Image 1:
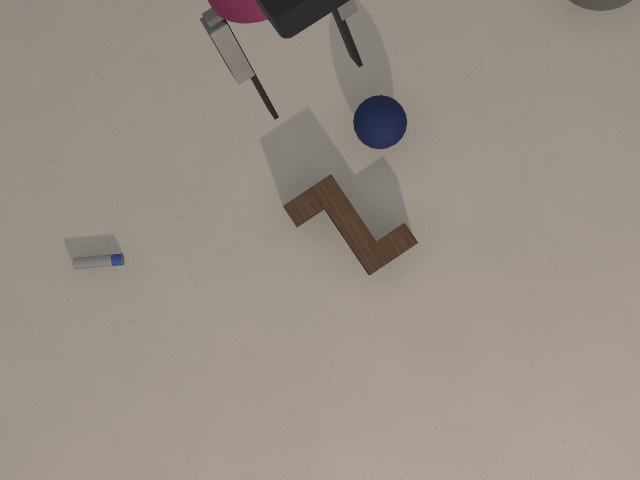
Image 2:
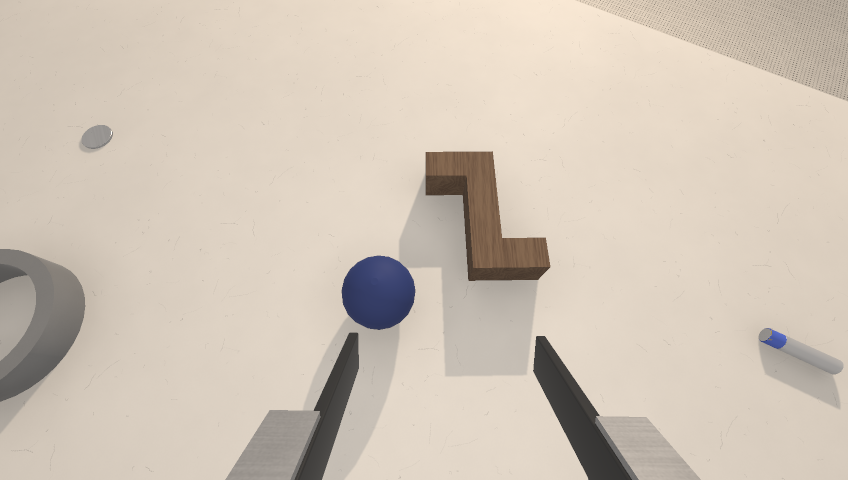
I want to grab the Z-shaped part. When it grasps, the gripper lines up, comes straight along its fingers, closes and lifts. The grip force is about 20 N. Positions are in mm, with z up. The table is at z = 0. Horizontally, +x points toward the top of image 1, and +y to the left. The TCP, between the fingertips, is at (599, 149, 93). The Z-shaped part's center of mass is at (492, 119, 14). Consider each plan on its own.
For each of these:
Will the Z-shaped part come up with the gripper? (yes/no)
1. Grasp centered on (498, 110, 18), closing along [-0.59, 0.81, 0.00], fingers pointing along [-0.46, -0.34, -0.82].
yes
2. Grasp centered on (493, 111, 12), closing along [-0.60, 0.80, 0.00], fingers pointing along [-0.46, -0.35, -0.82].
yes
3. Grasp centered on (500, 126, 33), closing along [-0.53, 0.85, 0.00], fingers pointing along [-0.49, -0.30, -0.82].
no
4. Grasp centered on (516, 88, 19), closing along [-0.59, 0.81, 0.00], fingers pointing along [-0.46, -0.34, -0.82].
no
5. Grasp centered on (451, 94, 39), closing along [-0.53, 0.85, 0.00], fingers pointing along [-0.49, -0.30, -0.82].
no
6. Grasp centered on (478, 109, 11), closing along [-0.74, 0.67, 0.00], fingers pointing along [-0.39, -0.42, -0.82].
yes
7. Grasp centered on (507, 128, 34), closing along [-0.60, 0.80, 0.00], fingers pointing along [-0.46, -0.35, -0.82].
no
